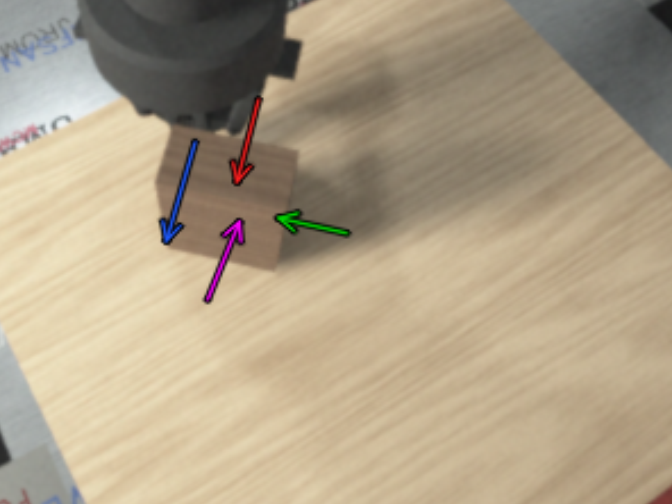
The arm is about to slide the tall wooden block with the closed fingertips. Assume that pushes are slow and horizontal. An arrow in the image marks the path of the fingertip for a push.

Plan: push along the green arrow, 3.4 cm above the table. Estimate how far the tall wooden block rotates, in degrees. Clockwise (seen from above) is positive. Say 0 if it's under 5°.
0
